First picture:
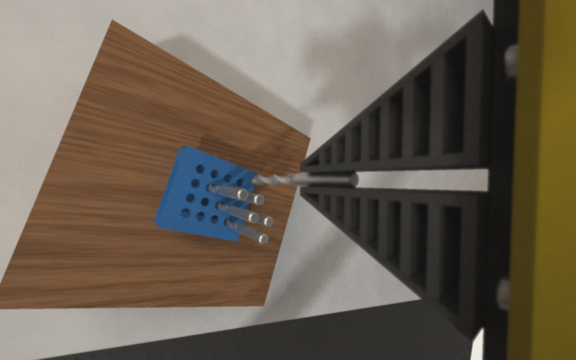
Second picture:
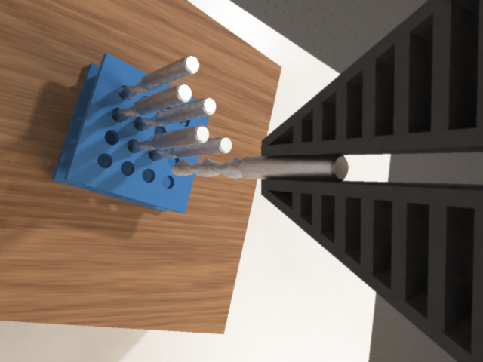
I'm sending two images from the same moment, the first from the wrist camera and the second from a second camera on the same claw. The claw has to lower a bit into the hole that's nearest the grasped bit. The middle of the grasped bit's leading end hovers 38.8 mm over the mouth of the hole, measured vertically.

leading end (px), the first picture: (255, 179)
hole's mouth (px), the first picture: (227, 178)
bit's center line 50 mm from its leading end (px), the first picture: (320, 179)
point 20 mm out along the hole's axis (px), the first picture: (240, 179)
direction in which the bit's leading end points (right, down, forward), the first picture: [-0.62, -0.03, 0.78]
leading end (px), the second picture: (177, 167)
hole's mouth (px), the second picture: (127, 168)
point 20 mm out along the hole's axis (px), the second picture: (150, 166)
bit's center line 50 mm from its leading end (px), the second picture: (284, 167)
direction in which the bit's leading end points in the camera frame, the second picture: [-0.62, -0.03, 0.78]
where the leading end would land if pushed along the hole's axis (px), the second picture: (127, 170)
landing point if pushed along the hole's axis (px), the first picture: (228, 177)
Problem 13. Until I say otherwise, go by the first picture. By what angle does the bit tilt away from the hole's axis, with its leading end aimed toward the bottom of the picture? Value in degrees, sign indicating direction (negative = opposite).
2
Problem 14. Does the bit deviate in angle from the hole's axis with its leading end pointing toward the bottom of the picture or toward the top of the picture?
down
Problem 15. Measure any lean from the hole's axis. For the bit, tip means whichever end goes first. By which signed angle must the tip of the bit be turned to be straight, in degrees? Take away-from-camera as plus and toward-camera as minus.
+2°
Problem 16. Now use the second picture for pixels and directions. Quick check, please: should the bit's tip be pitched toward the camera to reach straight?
Yes
